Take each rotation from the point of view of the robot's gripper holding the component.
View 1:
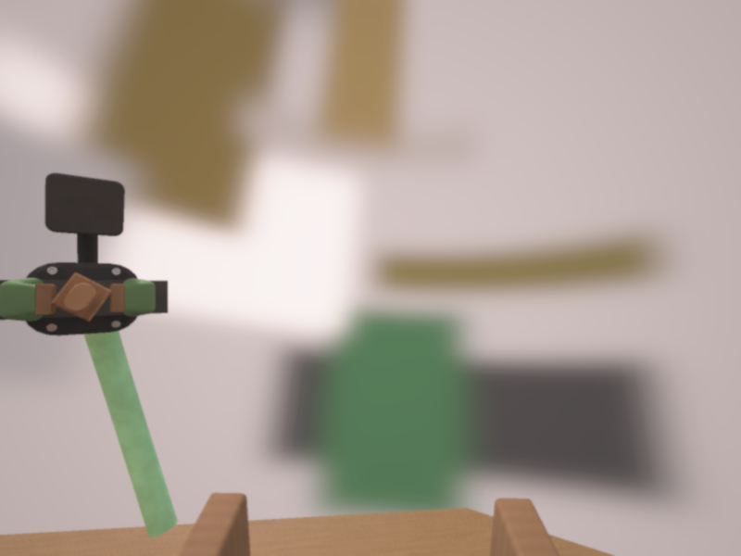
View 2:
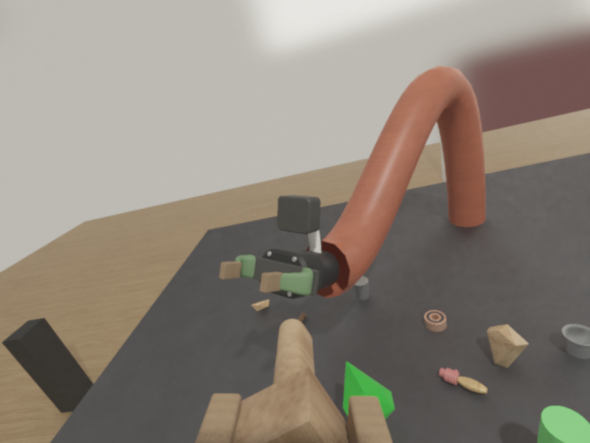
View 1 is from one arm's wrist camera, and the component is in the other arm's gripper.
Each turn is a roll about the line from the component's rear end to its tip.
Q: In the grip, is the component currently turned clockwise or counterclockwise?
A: Counterclockwise
